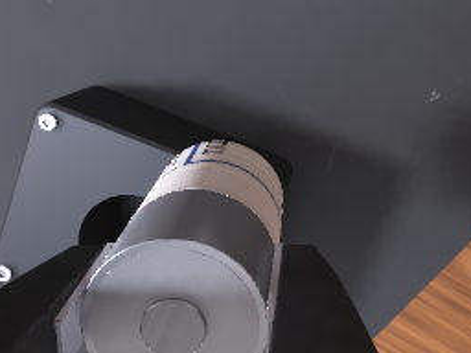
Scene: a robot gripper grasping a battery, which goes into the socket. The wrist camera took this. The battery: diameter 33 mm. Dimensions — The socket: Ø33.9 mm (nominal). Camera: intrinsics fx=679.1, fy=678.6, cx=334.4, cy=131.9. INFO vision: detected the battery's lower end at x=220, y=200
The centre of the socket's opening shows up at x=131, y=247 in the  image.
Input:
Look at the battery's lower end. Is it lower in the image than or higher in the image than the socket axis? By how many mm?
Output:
higher, 24 mm
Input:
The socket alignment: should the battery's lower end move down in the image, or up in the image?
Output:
down
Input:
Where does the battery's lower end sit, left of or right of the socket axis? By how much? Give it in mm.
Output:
right, 34 mm
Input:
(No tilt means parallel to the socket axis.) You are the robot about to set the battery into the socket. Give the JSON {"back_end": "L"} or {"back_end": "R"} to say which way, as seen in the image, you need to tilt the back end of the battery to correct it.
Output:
{"back_end": "L"}
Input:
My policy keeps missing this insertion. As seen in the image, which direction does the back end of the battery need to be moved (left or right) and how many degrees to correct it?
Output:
Left, 5 degrees
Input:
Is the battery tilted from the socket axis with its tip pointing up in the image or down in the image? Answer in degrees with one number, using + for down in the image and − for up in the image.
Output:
-3
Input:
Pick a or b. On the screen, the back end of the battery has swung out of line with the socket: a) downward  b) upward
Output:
a
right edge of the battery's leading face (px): x=283, y=199
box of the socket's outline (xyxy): [78, 194, 185, 297]
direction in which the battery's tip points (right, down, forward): [-0.03, -0.26, 0.96]
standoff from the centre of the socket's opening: 25 mm
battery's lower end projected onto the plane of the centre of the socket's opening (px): x=239, y=174
